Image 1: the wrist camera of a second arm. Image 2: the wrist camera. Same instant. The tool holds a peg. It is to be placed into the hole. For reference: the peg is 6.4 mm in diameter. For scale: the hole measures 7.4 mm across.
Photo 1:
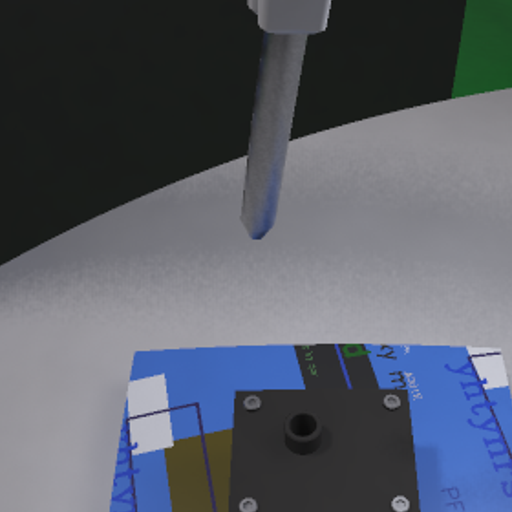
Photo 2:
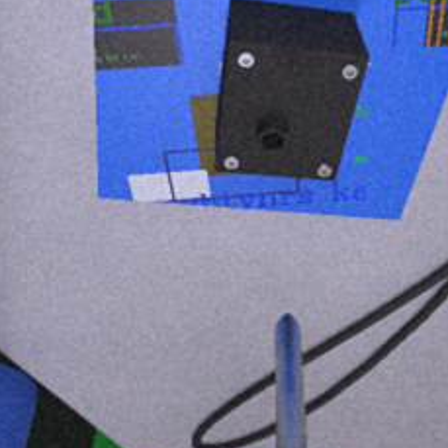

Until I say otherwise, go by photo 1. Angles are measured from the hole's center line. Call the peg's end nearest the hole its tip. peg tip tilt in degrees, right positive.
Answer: -10

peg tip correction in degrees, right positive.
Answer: 10

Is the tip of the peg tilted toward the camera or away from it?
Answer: toward

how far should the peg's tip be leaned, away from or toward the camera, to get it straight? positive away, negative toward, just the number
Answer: +4°

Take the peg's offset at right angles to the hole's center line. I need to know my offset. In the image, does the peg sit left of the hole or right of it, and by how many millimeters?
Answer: Left of it, 7.7 mm

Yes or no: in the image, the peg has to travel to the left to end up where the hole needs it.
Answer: No

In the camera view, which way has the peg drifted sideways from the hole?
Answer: To the left
